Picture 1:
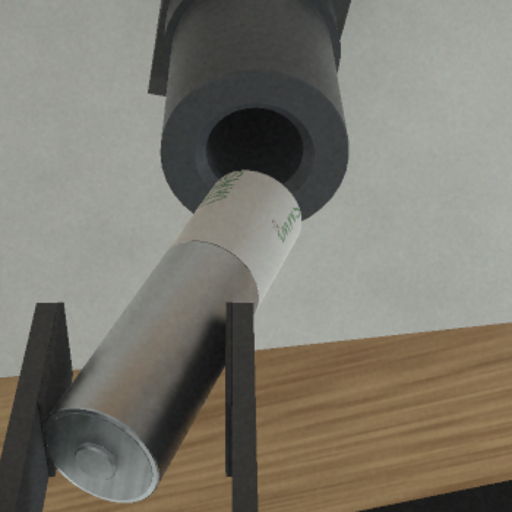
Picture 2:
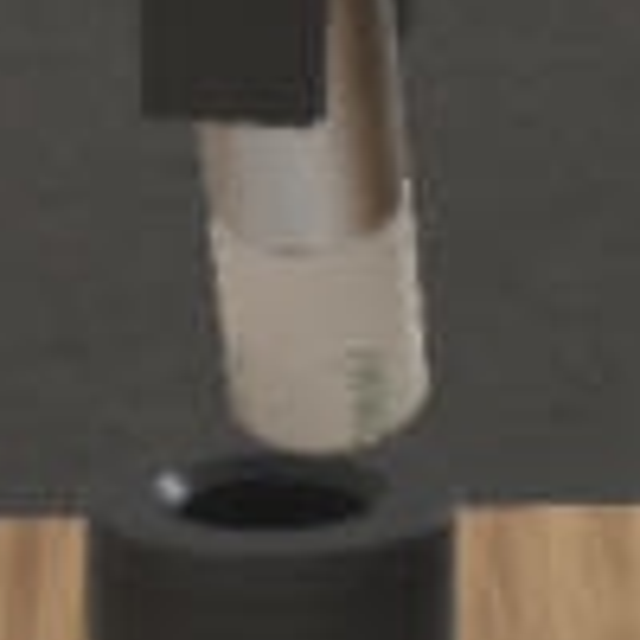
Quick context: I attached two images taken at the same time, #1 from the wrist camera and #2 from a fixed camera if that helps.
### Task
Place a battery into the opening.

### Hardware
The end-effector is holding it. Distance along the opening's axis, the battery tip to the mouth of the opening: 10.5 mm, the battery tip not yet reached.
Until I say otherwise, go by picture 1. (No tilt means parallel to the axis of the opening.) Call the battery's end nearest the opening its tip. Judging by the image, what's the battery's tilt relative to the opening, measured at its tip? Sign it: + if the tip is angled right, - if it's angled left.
20.8°

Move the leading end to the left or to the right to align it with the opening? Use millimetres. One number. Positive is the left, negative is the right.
-0.2

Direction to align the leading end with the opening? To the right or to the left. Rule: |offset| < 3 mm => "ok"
ok

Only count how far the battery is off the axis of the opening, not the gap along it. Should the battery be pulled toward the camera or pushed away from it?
pulled

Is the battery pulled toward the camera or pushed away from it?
pushed

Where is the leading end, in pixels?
(255, 212)

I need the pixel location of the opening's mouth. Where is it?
(254, 156)

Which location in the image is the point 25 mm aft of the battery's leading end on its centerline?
(205, 290)

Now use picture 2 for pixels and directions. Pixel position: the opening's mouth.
(270, 491)

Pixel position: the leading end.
(328, 393)

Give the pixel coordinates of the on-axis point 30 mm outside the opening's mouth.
(269, 192)

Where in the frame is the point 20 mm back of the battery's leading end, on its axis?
(311, 225)

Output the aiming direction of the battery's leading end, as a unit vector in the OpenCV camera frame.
[0.20, 0.71, 0.67]

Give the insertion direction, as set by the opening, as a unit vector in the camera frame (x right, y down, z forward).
[0.07, 0.91, 0.40]

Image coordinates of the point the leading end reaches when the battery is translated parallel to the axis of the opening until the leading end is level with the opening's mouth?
(328, 496)

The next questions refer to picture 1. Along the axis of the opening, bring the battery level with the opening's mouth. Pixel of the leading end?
(254, 182)

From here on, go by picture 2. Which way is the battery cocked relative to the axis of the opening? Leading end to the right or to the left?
Right
